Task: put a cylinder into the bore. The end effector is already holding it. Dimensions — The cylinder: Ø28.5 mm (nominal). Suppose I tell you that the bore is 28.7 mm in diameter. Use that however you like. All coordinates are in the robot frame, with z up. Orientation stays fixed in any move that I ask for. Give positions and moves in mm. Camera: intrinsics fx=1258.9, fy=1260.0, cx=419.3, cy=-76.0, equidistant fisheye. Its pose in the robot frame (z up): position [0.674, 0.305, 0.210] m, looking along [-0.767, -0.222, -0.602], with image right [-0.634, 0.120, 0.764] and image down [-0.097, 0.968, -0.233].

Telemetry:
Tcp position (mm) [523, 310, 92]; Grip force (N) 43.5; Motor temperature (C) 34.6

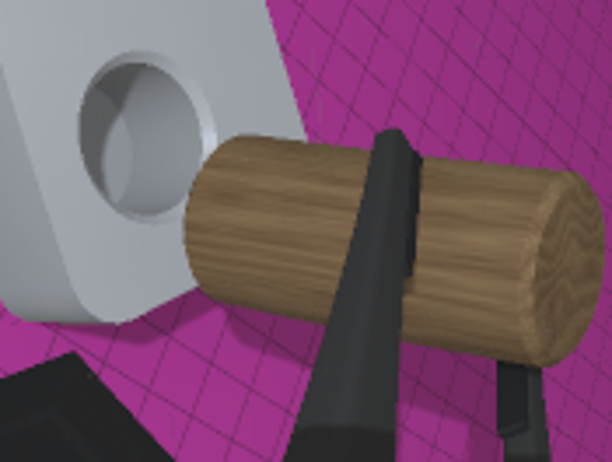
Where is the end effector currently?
[523, 310, 92]
